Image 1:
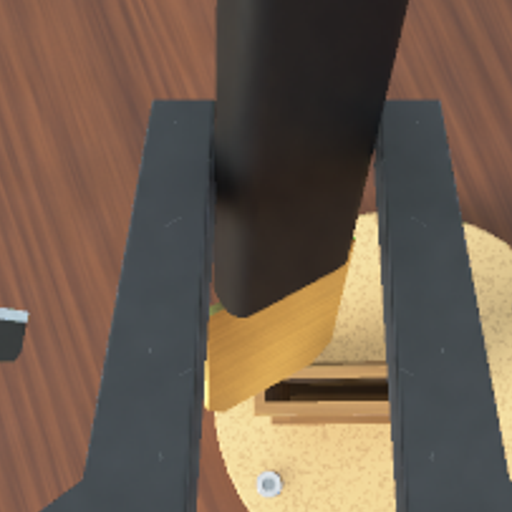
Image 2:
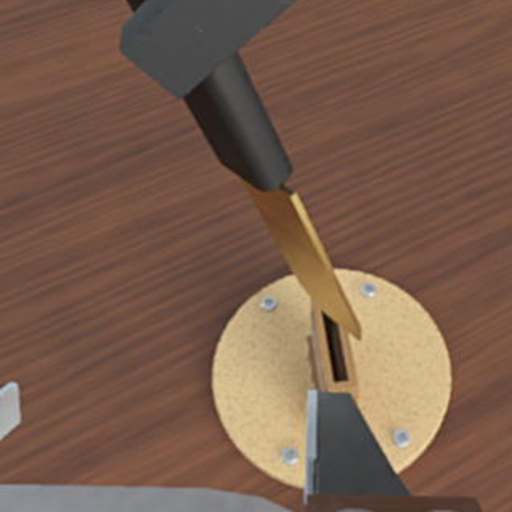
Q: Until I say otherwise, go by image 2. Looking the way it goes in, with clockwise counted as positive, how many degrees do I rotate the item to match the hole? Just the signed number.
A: +31
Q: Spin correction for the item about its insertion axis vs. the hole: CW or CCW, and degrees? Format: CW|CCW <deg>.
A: CW 31
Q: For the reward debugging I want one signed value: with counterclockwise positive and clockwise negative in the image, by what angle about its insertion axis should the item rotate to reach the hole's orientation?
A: -31°
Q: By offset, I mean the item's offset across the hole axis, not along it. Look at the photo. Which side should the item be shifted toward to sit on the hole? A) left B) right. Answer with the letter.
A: A
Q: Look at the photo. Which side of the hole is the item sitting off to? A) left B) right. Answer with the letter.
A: B
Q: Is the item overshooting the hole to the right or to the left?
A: right
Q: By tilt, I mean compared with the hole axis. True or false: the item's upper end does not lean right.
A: true
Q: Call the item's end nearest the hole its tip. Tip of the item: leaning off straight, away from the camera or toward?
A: Toward
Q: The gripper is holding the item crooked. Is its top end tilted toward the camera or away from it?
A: away
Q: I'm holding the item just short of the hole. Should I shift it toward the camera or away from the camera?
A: I should shift it away from the camera.
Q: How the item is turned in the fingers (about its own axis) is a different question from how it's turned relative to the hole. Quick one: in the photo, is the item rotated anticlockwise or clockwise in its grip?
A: It's rotated anticlockwise in its grip.
